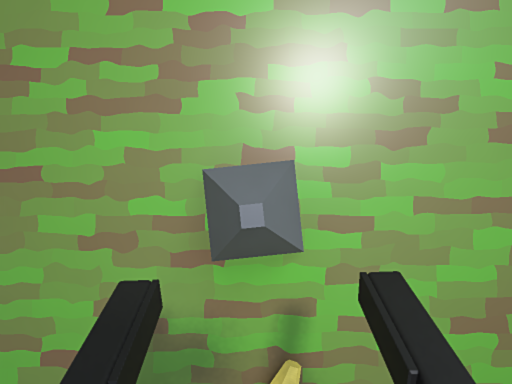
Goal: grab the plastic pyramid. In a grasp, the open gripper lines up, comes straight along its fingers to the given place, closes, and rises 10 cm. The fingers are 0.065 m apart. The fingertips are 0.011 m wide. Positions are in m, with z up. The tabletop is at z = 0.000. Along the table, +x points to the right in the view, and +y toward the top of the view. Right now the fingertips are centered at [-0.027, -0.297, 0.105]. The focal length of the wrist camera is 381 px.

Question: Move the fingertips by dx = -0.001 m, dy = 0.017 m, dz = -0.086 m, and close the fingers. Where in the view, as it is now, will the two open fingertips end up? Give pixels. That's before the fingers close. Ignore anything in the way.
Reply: [199, 222] and [316, 218]

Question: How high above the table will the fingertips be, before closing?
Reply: 0.019 m

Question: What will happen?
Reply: It's held firmly, and lifts cleanly.
